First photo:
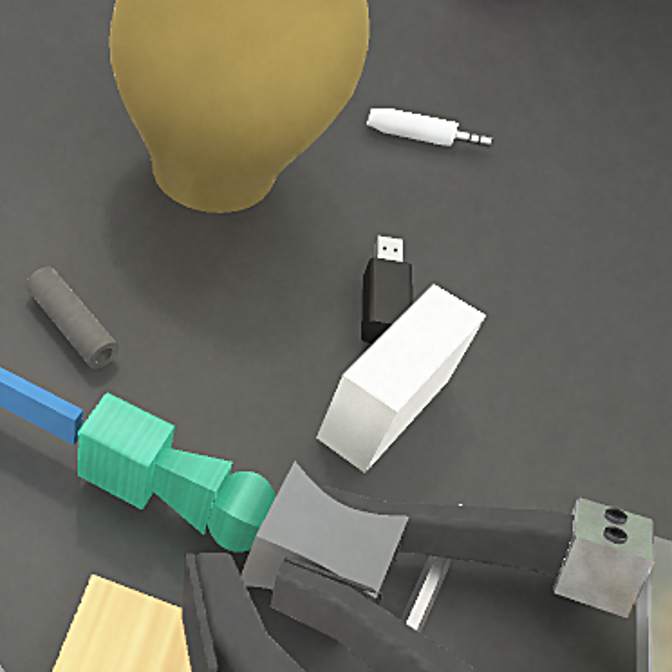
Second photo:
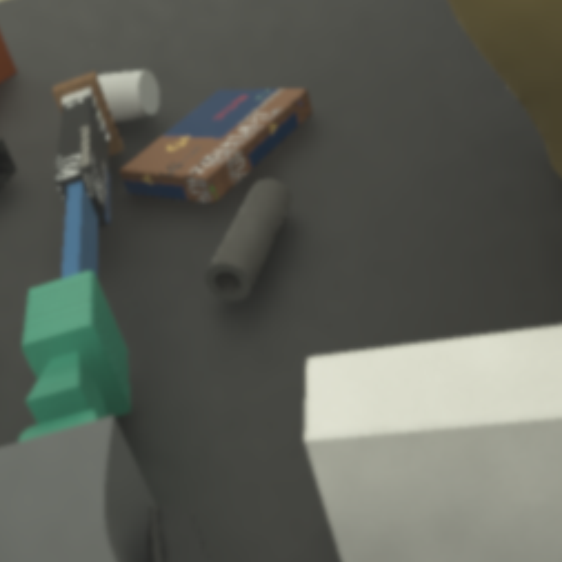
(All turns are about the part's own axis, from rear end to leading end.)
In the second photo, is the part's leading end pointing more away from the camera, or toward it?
Away
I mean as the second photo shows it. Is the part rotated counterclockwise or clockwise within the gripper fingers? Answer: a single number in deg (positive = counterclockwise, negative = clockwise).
20
